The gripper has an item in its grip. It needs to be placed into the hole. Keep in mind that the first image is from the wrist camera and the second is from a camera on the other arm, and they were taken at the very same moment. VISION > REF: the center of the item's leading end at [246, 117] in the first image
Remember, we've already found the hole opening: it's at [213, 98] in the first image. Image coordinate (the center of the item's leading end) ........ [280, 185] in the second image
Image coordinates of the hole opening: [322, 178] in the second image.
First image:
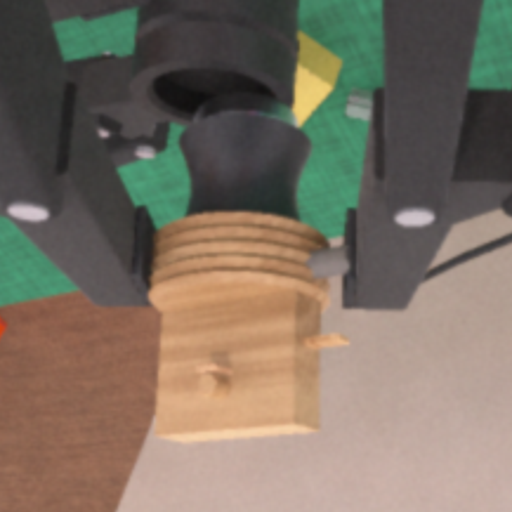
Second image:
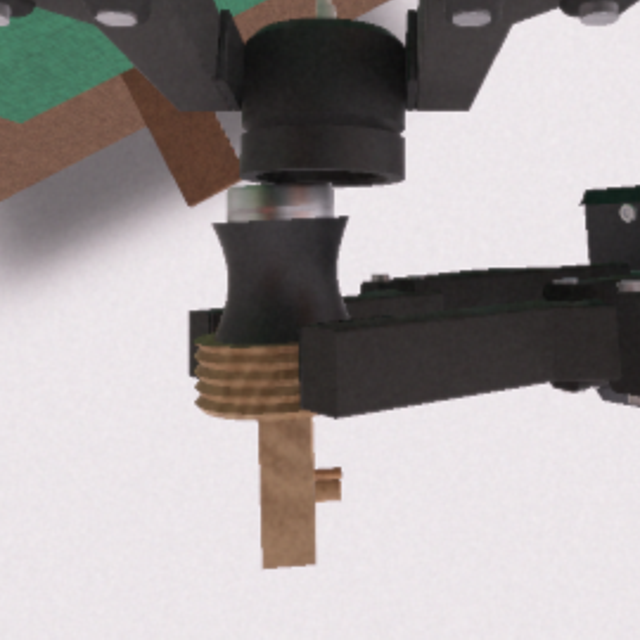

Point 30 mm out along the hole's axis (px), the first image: [201, 263]
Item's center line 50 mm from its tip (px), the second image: [290, 489]
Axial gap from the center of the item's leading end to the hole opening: 1.0 mm
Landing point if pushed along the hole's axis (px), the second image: [280, 179]
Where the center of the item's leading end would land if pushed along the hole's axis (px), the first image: [247, 112]
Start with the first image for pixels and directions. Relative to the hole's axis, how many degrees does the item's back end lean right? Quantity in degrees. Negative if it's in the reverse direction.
1.1
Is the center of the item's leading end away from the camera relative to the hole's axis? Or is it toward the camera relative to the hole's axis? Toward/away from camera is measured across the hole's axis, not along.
Away
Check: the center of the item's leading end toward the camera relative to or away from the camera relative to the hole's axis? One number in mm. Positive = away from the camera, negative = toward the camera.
4.6
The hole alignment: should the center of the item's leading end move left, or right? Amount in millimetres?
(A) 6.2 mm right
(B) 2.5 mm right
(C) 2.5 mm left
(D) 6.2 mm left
D
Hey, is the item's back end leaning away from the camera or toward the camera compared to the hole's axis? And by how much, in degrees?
Toward, 5.4°
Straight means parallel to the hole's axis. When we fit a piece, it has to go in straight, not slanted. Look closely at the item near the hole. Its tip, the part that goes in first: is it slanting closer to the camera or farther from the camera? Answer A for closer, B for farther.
B
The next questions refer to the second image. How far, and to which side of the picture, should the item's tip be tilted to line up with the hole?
3.8° to the right
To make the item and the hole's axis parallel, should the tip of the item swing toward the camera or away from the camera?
Away
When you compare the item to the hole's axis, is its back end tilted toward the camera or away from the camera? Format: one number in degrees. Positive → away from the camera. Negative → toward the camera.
4.1
